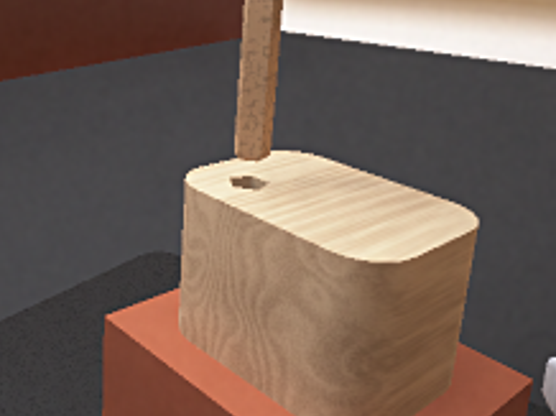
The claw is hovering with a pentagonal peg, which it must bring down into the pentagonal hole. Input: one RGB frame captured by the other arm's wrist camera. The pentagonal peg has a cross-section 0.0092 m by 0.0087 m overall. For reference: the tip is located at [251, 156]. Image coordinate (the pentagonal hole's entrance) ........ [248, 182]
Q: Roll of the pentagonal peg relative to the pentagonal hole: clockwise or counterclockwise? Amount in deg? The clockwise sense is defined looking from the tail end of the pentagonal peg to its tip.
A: Unclear from this view: somewhere between 24° clockwise and 9° counterclockwise. I'd look again from closer, or from another side.
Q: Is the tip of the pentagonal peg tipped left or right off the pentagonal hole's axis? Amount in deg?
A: 0°
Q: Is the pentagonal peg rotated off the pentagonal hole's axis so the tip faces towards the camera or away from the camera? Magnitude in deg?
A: 0°
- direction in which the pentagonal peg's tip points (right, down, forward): [-0.05, 0.96, 0.27]
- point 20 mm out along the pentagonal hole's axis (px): [254, 105]
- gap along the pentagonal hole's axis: 6.7 mm
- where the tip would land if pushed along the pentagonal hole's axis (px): [249, 182]
